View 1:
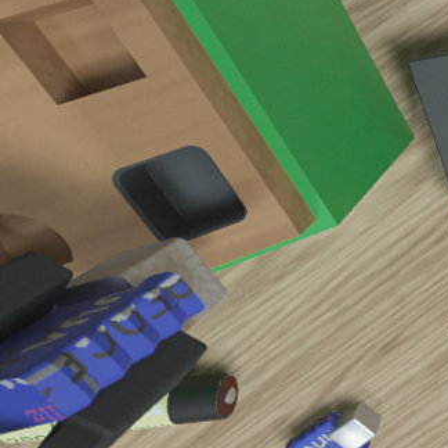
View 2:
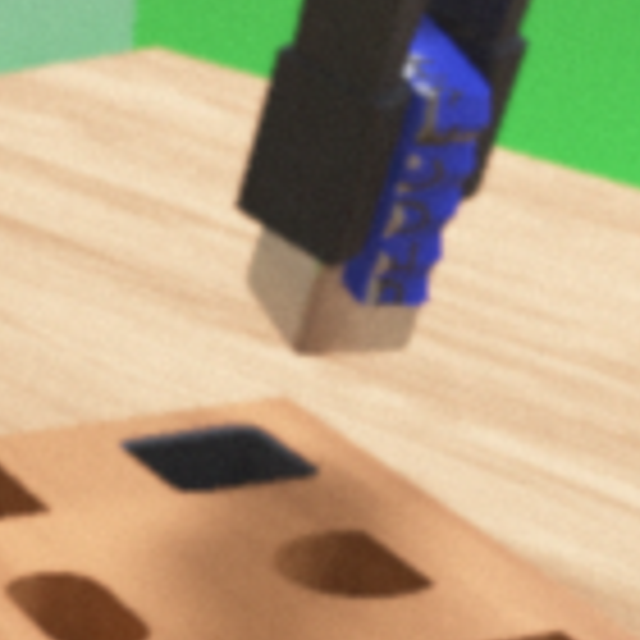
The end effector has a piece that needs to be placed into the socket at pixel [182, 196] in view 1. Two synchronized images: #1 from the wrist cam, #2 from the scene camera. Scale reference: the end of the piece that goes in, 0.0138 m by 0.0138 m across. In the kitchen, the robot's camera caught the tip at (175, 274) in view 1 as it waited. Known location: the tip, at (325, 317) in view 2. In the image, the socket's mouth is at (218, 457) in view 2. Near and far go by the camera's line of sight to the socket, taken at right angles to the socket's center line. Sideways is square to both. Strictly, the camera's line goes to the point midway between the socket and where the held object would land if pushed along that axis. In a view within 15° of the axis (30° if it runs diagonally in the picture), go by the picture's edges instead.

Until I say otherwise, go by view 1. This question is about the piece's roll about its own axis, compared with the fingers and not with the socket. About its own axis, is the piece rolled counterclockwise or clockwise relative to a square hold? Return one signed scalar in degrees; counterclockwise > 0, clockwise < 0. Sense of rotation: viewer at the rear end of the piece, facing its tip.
-28

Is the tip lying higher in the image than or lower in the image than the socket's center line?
lower

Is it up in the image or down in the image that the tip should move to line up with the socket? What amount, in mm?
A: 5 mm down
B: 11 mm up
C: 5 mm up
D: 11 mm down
B

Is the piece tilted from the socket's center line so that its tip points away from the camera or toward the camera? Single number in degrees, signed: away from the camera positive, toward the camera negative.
-18

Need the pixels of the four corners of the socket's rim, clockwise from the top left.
(110, 175), (198, 145), (248, 215), (166, 245)

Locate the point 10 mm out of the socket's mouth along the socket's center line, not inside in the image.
(152, 211)

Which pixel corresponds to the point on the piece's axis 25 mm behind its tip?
(37, 371)

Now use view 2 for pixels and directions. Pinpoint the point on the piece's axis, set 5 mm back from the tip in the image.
(337, 277)

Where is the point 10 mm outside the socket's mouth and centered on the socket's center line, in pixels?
(222, 366)

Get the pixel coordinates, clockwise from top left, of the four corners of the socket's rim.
(117, 441), (251, 422), (321, 473), (183, 494)

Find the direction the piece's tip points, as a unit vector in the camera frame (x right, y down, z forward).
[-0.21, 0.79, 0.57]

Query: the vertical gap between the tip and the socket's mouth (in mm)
14 mm

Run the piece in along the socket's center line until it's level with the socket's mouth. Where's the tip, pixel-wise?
(317, 446)

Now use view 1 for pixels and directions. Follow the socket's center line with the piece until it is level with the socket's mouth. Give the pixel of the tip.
(214, 245)

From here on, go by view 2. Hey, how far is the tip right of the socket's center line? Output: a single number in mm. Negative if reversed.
10

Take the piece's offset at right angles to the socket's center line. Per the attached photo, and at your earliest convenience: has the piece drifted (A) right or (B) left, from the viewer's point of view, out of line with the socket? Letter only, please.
A
